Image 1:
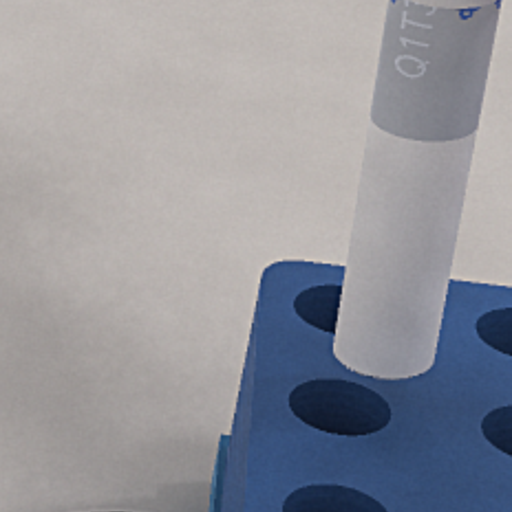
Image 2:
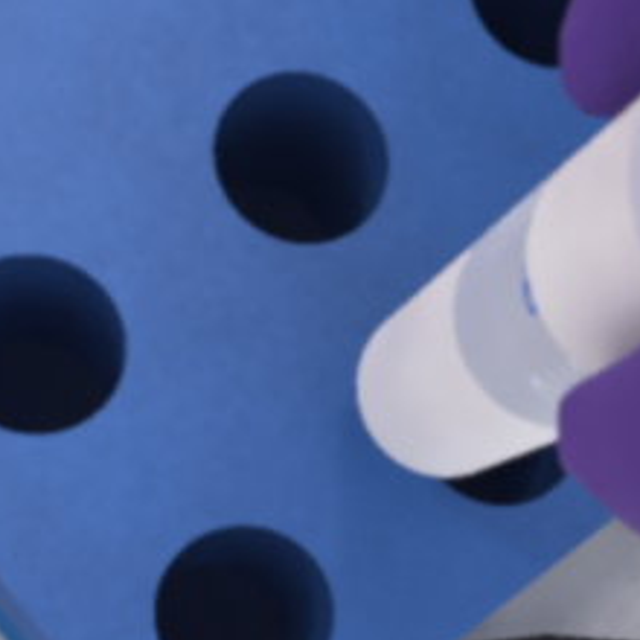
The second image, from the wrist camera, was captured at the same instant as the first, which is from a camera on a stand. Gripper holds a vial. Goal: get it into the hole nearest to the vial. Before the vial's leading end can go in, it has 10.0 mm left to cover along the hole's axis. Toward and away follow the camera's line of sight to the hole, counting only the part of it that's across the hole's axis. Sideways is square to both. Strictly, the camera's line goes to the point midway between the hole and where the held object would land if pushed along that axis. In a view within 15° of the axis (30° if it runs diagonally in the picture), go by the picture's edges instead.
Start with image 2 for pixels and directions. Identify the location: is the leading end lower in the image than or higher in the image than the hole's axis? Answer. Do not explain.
higher
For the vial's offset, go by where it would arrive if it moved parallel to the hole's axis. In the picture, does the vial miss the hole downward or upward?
It misses upward in the picture.
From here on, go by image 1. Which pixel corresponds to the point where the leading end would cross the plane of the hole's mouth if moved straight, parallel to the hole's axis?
[373, 395]
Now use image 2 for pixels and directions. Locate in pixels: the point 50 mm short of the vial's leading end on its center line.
[546, 326]
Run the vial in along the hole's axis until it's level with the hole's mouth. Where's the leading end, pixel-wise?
[426, 404]
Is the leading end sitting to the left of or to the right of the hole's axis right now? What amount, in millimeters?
left, 9 mm
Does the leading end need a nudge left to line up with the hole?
no
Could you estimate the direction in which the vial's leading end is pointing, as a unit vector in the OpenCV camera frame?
[-0.29, -0.01, 0.96]
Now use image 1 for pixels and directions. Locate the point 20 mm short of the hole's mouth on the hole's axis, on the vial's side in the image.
[357, 329]
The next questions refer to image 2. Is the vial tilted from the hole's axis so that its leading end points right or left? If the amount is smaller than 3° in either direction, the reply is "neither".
neither
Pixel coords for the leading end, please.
[442, 390]
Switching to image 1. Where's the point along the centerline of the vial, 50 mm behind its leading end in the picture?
[419, 145]
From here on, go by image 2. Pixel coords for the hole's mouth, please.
[500, 420]
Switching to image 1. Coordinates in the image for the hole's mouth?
[339, 406]
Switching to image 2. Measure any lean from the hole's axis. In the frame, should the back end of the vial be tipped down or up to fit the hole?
up
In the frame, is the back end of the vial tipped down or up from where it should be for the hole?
down
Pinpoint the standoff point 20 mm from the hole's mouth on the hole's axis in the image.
[539, 392]
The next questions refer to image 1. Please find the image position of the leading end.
[382, 356]
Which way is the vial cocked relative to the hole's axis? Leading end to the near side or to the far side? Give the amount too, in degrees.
near side, 1.6°
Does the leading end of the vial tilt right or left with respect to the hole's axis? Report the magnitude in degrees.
right, 2.8°
